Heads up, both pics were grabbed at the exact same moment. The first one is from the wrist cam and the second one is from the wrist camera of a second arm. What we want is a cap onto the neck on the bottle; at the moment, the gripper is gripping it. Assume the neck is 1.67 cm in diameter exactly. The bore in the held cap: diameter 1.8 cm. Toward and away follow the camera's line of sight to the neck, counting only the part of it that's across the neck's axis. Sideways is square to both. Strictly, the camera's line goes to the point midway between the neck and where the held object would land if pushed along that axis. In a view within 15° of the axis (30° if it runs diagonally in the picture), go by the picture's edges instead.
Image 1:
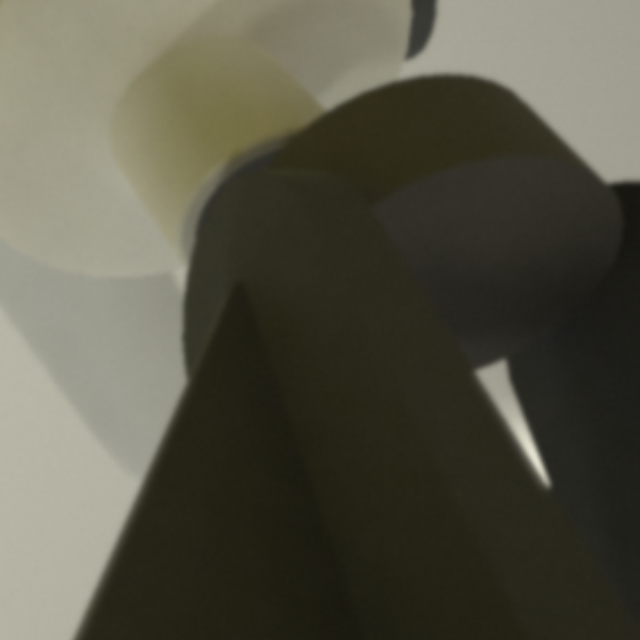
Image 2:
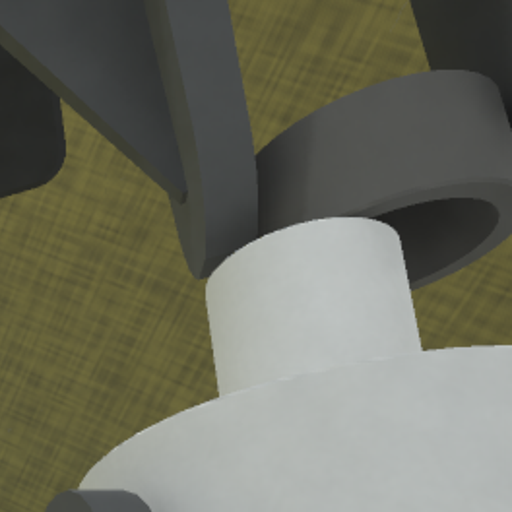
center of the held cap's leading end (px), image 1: (385,193)
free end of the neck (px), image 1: (276,215)
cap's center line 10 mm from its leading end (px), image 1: (444,270)
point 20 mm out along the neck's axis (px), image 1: (405,372)
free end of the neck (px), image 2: (297,268)
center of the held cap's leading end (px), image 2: (385,255)
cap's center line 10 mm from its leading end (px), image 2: (362,167)
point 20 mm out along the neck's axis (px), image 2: (269,99)
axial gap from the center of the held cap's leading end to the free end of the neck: 1.1 mm
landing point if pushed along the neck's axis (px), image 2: (387,265)
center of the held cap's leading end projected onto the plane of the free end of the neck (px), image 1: (379,186)
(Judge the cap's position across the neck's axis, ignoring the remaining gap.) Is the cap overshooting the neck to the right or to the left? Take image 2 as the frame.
right
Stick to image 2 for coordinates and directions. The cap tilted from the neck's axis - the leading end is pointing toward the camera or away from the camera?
away
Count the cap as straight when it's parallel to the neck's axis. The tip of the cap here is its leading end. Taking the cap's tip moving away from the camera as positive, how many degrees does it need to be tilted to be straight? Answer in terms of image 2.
-4°
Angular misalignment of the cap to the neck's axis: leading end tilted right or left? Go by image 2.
right
